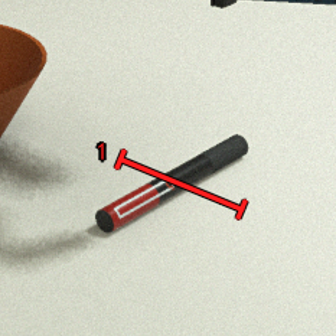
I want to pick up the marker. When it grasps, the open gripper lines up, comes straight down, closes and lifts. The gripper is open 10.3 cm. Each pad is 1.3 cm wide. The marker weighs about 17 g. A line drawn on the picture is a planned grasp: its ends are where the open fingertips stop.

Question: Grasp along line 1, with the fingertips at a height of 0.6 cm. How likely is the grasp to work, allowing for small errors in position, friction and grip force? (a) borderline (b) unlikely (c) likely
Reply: c
